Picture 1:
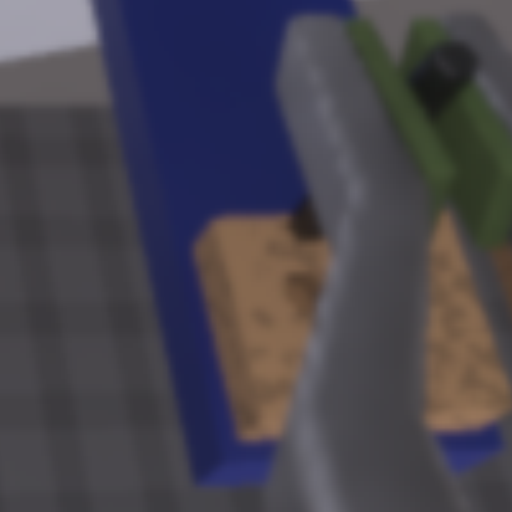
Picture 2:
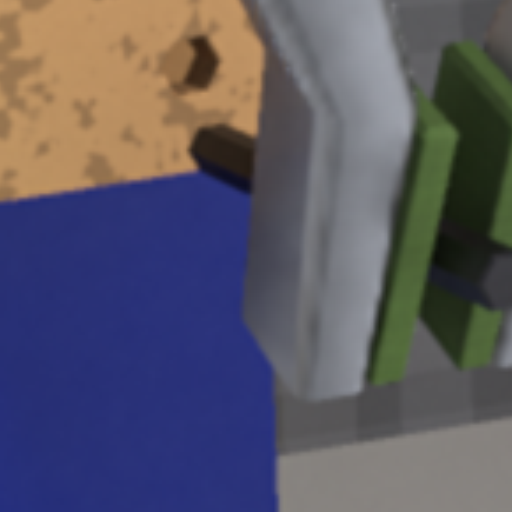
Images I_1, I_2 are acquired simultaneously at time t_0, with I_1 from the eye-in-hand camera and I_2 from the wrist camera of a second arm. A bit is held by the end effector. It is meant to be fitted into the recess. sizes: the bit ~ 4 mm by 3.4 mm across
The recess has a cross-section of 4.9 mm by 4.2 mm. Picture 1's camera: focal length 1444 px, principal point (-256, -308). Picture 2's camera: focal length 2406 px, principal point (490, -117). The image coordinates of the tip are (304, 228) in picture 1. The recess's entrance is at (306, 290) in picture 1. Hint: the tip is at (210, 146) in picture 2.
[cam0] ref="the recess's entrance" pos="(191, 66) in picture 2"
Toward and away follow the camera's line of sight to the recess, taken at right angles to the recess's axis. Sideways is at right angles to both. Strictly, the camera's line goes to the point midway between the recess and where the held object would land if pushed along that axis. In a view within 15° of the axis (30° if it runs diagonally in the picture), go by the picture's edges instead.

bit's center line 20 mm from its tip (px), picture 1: (367, 158)
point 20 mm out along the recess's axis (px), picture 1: (370, 228)
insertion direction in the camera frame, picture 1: [0.00, 0.63, 0.78]
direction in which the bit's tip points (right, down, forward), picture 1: [0.00, 0.63, 0.78]
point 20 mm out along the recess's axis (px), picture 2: (309, 113)
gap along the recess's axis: 3 mm
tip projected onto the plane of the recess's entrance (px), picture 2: (191, 138)
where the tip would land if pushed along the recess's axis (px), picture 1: (294, 239)
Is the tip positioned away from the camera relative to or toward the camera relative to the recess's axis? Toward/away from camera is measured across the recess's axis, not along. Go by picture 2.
away
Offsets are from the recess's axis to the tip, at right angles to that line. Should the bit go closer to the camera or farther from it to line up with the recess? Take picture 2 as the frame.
Closer
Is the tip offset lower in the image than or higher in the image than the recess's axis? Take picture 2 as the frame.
lower
